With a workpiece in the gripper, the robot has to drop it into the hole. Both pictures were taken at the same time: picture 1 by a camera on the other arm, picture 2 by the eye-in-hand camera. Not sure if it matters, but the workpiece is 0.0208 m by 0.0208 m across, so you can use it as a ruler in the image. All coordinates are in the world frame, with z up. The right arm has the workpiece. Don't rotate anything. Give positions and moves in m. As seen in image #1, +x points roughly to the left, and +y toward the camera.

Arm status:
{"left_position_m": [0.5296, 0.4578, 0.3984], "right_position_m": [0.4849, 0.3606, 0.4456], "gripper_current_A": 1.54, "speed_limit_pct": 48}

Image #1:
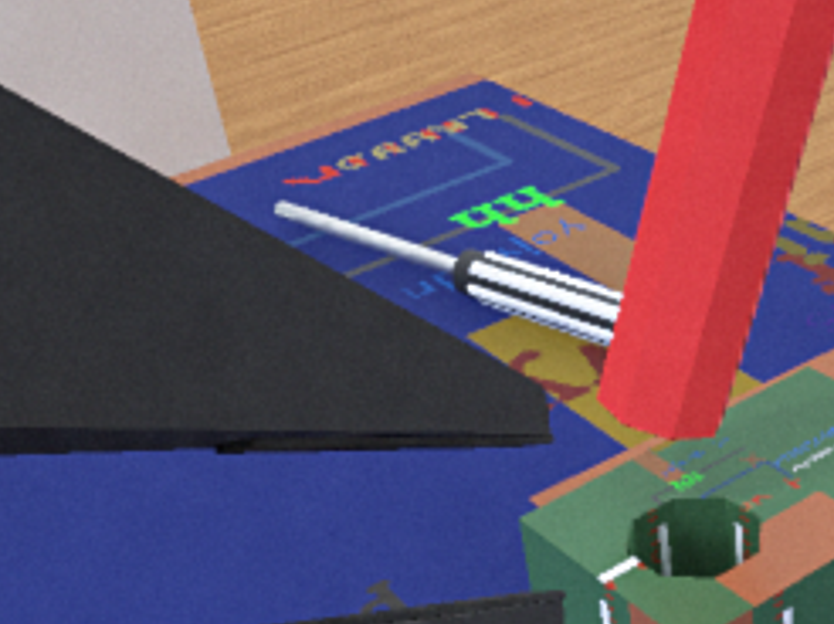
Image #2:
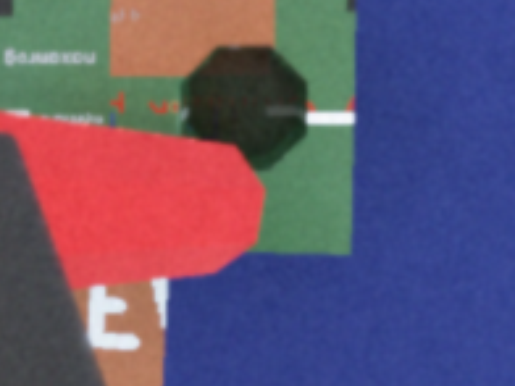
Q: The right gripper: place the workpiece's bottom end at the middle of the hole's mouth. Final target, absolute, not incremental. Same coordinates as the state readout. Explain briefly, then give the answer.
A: Now at [0.4849, 0.3606, 0.4456]
Move by [-0.0042, 0.0162, -0.0147]
x: 0.4849 - 0.0042 = 0.4807
y: 0.3606 + 0.0162 = 0.3768
z: 0.4456 - 0.0147 = 0.4309
Final answer: [0.4807, 0.3768, 0.4309]
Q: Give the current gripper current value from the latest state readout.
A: 1.54 A
